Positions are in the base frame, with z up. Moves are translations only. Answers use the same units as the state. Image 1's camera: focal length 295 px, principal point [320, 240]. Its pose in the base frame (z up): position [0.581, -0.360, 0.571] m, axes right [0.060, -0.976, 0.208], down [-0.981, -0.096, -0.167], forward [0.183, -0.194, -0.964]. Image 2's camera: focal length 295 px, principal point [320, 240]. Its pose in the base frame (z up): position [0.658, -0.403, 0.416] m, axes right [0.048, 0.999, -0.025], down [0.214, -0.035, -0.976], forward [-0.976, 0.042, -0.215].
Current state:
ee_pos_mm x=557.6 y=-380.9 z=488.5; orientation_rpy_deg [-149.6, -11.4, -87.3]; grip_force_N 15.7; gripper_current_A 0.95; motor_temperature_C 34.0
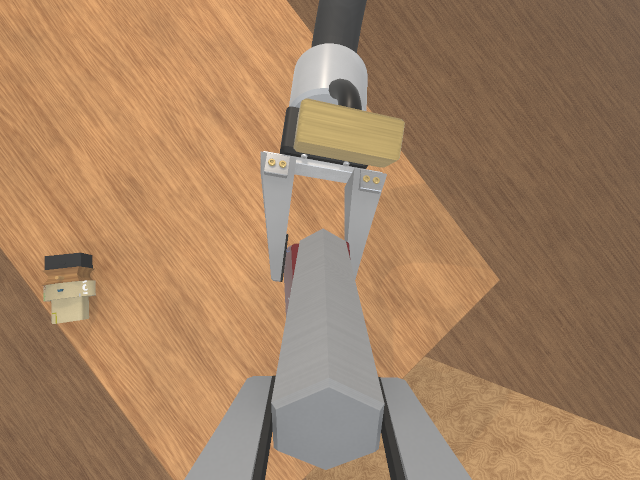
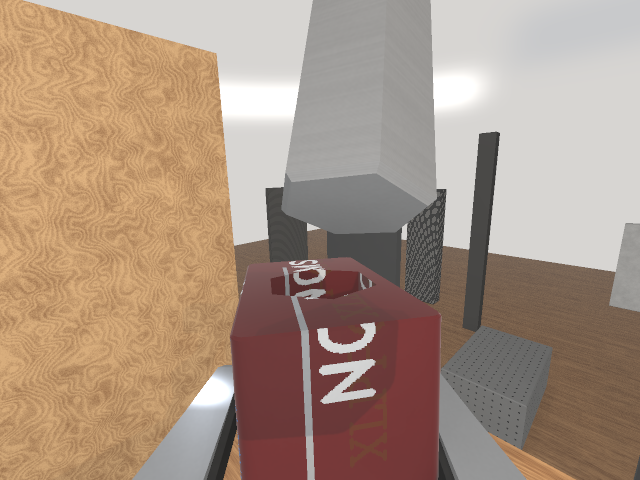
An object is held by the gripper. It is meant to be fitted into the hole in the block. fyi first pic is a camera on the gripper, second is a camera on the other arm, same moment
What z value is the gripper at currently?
488.5
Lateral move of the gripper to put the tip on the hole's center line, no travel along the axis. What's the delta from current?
x=-21.7 y=-5.3 z=-2.0
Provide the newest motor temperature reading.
34.0 C
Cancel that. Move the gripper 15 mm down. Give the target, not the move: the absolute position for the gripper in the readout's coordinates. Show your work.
Now at x=557.6 y=-380.9 z=488.5
Move by x=0.0 y=0.0 z=-15.0
x: 557.6 + 0.0 = 557.6
y: -380.9 + 0.0 = -380.9
z: 488.5 - 15.0 = 473.5
So: x=557.6 y=-380.9 z=473.5
